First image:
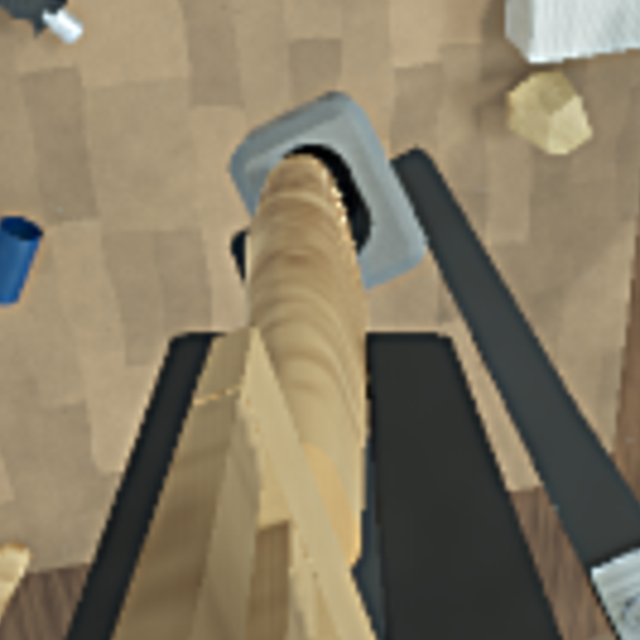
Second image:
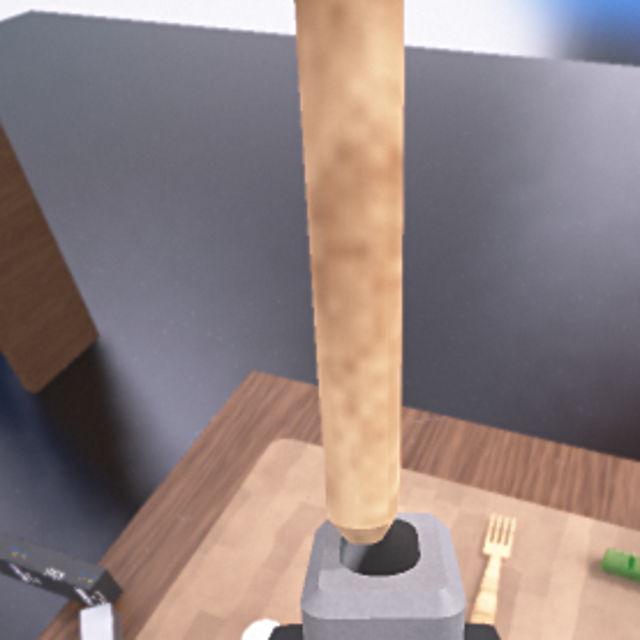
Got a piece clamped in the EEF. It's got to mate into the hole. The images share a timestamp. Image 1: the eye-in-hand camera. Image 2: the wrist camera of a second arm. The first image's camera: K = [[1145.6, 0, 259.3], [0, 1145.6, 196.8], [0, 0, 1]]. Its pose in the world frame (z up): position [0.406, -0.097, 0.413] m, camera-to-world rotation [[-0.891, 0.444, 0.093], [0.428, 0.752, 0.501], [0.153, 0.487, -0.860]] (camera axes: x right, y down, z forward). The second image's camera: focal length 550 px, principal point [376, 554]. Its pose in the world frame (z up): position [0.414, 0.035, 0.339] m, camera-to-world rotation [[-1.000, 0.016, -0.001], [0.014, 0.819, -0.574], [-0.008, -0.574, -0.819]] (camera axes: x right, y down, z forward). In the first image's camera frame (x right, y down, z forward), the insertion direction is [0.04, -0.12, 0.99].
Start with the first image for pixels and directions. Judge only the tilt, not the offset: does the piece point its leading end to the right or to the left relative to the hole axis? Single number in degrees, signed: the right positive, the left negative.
0.0

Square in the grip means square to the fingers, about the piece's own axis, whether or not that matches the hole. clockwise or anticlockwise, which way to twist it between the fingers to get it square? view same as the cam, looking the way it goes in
clockwise

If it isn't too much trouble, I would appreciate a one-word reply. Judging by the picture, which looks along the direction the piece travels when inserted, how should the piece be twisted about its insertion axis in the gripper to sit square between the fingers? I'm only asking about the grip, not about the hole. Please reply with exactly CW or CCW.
CW
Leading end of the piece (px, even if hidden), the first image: [307, 207]
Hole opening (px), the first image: [322, 203]
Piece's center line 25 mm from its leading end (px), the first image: [307, 235]
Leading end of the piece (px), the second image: [365, 528]
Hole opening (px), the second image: [379, 543]
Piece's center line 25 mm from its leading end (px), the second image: [360, 343]
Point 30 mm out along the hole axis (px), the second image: [376, 318]
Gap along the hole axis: 0.0021 m
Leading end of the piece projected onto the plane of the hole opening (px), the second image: [365, 541]
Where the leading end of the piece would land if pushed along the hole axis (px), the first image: [307, 205]
